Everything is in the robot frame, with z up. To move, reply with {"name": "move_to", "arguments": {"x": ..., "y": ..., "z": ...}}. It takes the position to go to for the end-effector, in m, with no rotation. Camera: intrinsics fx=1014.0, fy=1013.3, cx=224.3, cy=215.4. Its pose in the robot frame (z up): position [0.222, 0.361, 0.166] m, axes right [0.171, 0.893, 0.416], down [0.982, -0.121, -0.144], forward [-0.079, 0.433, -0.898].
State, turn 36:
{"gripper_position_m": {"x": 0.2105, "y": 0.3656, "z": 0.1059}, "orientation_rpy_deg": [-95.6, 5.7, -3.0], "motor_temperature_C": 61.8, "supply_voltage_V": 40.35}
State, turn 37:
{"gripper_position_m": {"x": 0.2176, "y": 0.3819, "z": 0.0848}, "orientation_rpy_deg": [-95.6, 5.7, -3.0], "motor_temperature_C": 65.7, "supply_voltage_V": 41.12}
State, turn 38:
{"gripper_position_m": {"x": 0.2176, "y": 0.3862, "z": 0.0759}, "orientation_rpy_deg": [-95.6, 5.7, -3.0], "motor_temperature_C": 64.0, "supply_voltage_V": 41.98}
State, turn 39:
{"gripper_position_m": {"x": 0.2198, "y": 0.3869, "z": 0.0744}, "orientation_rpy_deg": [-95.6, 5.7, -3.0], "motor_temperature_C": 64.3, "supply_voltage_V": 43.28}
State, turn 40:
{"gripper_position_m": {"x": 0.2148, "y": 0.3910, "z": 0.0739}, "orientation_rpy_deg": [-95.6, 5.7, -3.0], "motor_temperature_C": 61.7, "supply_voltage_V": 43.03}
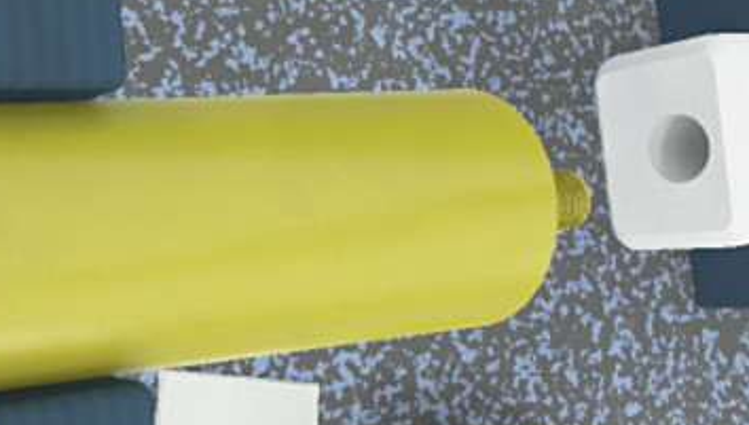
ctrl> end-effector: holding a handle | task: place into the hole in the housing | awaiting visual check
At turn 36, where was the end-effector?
{"x": 0.2105, "y": 0.3656, "z": 0.1059}
